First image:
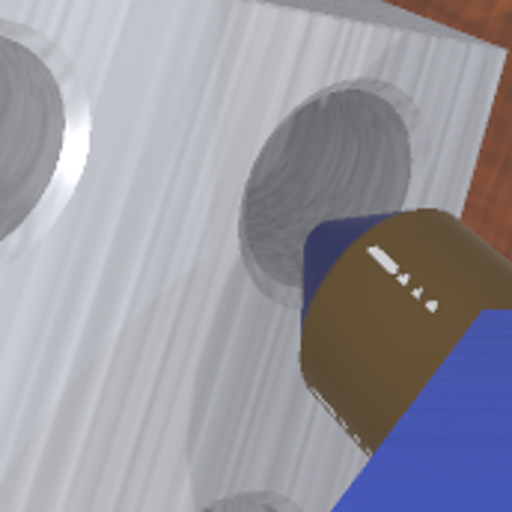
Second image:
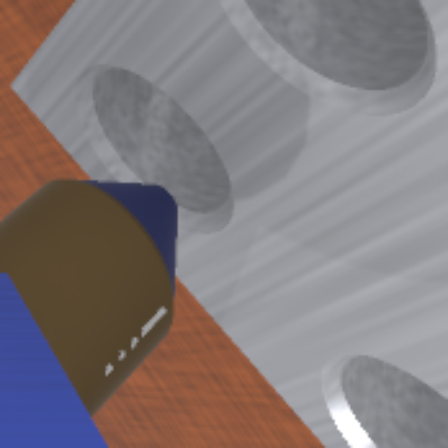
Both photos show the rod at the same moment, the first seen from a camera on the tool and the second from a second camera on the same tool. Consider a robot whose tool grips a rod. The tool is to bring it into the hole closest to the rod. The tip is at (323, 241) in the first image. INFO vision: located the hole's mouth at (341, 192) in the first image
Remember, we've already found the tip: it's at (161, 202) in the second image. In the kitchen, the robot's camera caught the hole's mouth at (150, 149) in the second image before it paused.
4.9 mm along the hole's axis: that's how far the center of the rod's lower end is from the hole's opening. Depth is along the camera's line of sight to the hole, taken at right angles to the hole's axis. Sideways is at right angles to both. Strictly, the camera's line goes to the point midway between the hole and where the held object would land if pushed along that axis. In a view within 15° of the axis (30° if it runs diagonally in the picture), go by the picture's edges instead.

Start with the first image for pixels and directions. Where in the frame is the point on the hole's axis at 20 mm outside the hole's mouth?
(471, 270)
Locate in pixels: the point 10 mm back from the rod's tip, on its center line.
(386, 302)
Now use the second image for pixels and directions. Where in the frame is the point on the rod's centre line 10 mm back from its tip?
(103, 258)
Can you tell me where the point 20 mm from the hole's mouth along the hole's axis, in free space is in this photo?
(28, 277)
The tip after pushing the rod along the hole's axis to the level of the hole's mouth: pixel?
(189, 172)
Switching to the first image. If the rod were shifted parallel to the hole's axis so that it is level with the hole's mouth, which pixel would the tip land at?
(294, 222)
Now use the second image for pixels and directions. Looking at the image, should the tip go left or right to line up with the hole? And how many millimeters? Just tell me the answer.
4.5 mm left
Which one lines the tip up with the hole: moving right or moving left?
Left
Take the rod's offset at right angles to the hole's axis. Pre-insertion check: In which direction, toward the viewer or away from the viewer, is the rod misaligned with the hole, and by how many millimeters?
Toward the viewer, 2.8 mm
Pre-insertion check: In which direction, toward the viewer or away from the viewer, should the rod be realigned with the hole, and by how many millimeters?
Away from the viewer, 2.8 mm
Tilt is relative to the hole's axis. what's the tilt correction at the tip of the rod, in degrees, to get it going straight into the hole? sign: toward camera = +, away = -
+10°
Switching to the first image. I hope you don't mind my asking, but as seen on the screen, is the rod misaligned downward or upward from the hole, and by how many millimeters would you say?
Downward, 4.3 mm
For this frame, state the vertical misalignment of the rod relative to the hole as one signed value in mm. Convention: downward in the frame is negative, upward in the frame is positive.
-4.3 mm
